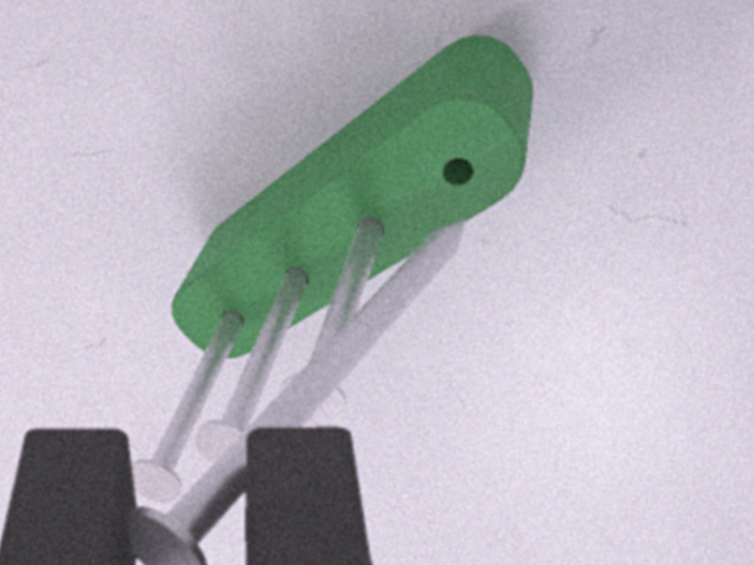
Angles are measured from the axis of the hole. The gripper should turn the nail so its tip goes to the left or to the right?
So the tip goes to the left.
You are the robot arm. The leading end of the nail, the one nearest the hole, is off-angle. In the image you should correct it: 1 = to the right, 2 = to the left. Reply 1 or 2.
2
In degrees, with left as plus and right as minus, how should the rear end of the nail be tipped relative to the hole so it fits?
-17°
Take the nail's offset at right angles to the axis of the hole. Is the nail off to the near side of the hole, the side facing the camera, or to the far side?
near
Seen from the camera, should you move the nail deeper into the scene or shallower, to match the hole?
Deeper
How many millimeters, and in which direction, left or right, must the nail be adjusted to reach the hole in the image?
2.3 mm, left
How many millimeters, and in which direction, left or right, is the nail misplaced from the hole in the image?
2.3 mm, right
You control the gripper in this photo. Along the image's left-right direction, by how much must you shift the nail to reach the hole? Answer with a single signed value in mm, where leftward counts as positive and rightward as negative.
+2.3 mm
